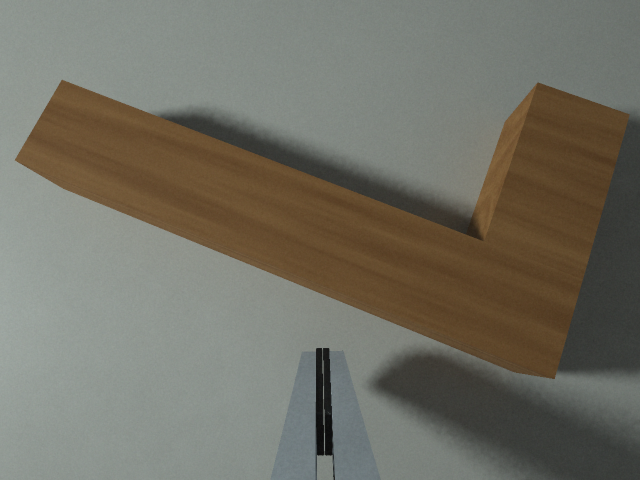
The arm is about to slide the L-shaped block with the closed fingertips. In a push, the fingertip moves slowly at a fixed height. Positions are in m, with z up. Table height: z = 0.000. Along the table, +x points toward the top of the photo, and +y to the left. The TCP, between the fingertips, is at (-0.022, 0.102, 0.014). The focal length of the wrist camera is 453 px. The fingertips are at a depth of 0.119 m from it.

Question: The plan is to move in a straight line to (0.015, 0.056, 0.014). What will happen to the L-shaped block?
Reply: It slides, and turns counterclockwise by about 25° (seen from above).

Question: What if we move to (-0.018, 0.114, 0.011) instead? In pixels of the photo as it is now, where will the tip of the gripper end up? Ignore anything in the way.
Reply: (281, 348)

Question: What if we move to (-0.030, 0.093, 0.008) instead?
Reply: (357, 397)

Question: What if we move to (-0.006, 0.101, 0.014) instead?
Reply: (327, 305)

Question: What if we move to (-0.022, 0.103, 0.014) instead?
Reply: (322, 366)
